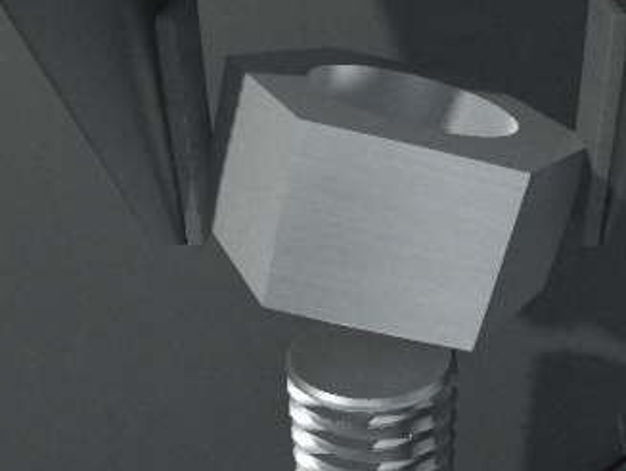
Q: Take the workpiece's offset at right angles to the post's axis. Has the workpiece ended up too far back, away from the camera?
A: No

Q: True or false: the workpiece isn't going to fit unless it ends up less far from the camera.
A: False

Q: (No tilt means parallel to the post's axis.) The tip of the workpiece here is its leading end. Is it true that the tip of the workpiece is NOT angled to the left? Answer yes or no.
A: no

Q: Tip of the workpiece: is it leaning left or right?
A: Left.

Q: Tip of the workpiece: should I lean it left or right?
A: Right.
